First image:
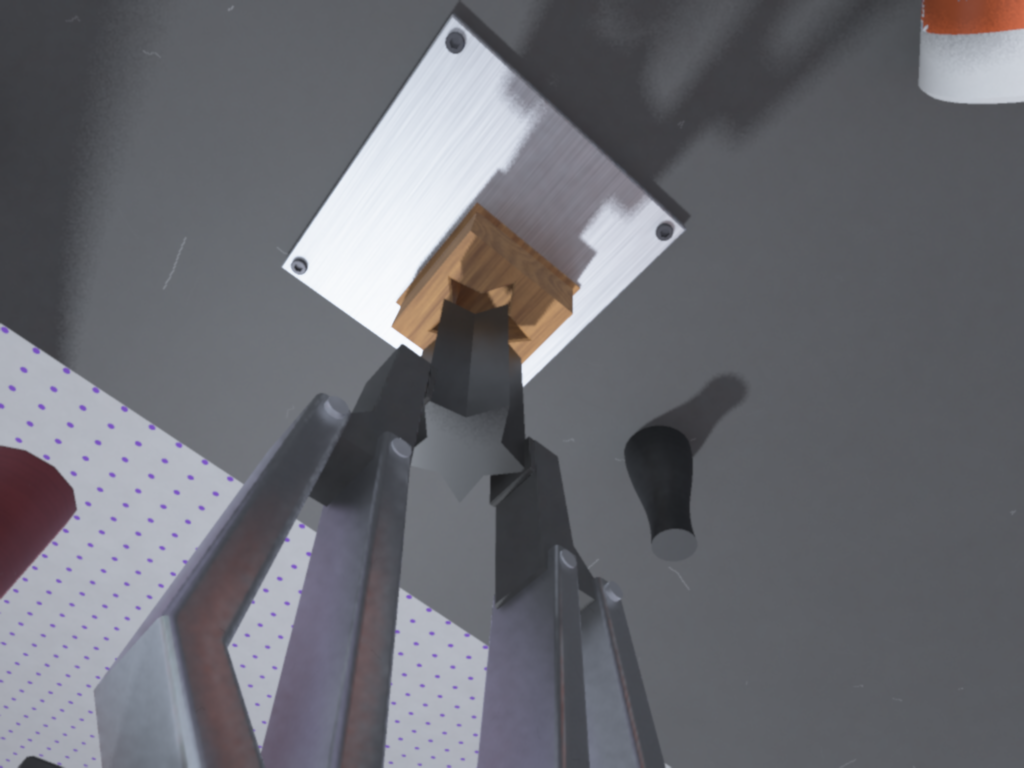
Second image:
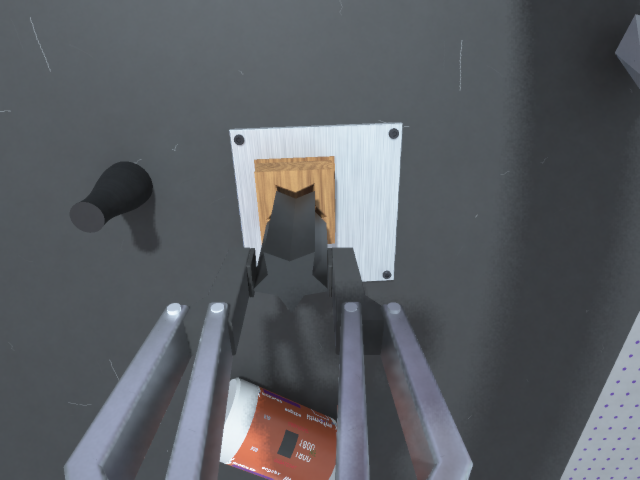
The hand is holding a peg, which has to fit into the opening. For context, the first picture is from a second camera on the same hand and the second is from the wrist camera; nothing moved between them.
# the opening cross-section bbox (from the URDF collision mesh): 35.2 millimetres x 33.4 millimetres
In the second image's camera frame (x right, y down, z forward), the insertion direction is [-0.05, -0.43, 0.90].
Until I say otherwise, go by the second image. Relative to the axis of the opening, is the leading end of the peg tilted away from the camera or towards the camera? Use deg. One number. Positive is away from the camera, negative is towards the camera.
-5
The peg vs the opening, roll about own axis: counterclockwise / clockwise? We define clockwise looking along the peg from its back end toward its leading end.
clockwise
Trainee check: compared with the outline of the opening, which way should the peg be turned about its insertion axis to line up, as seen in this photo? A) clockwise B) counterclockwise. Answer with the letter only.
B
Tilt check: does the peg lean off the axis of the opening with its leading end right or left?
right
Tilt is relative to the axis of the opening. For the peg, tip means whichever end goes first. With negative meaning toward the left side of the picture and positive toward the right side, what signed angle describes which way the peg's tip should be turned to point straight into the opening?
-2°
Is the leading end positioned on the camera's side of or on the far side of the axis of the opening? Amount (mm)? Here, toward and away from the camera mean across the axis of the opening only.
camera's side, 1.7 mm
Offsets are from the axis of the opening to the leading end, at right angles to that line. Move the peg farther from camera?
Yes
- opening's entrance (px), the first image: [480, 320]
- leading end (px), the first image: [473, 340]
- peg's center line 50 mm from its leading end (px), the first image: [465, 421]
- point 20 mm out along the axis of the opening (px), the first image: [473, 348]
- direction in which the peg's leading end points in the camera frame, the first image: [-0.01, -0.50, 0.86]
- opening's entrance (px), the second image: [296, 209]
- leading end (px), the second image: [296, 214]
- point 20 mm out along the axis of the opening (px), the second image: [296, 222]
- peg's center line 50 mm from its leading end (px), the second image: [291, 263]
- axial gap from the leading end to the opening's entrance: 12.3 mm
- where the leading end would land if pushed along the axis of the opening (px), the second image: [296, 206]
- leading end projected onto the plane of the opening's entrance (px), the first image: [477, 323]
